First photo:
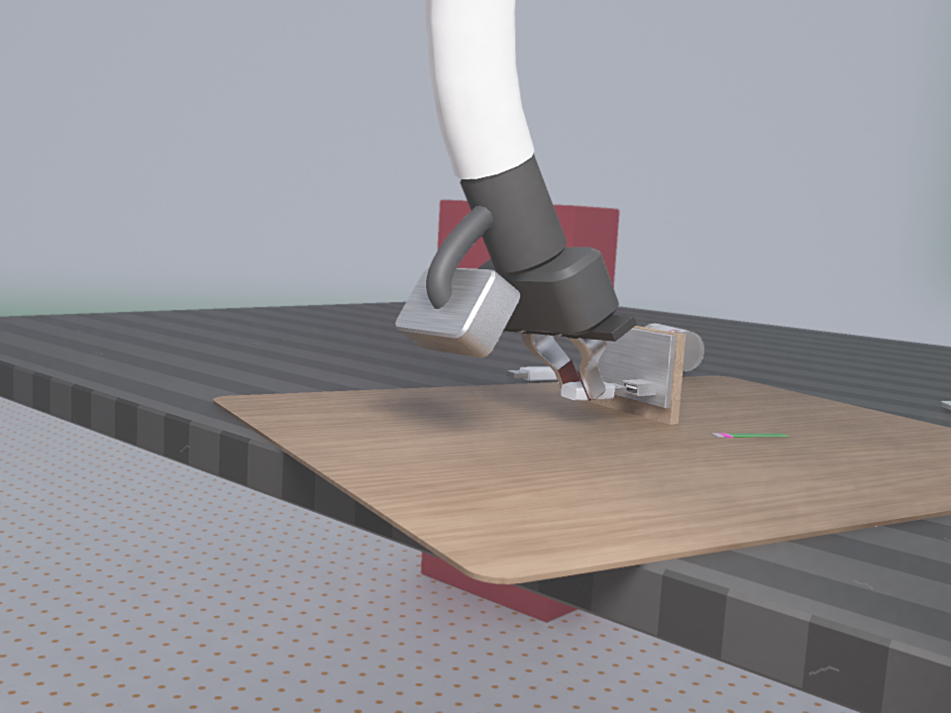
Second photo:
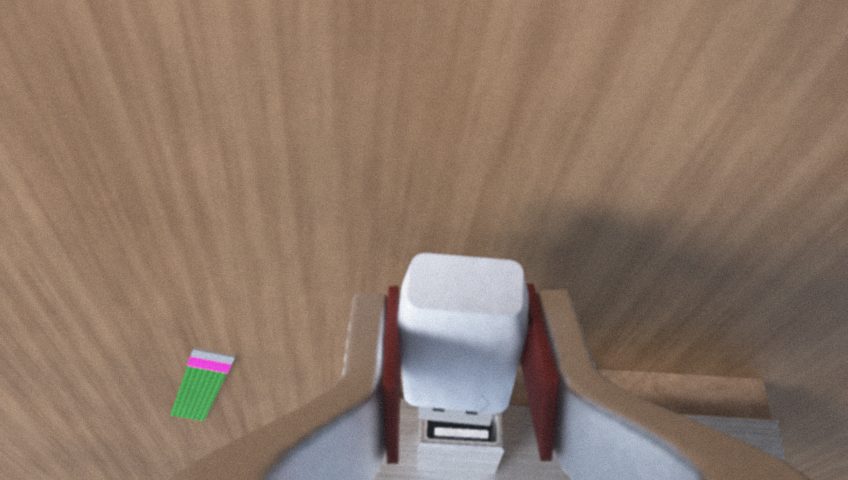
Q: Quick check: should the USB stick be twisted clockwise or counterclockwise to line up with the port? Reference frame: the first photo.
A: counterclockwise

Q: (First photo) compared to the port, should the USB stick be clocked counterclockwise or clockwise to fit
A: counterclockwise

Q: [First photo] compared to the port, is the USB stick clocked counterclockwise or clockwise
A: clockwise

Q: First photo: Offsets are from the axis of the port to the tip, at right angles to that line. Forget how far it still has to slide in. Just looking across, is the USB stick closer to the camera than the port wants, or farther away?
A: closer

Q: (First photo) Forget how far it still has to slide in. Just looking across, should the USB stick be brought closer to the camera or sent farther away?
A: farther away

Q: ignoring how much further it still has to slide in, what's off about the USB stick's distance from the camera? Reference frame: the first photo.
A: it's too close

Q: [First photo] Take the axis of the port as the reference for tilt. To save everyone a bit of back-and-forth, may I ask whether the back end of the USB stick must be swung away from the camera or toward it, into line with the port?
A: Away

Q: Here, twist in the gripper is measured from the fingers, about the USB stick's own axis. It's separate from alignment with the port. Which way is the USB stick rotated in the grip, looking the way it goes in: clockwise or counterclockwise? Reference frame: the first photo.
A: clockwise

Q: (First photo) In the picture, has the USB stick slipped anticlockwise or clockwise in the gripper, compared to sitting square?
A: clockwise

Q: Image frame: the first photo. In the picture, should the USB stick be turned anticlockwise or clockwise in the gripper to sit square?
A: anticlockwise
